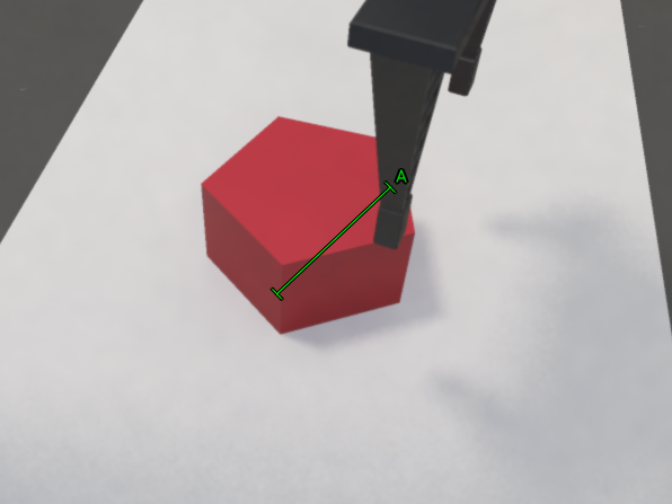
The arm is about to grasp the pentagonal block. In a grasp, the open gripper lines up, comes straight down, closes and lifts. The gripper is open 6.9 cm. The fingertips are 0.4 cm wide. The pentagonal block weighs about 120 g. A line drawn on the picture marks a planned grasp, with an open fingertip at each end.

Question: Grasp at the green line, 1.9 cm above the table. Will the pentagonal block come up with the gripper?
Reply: No
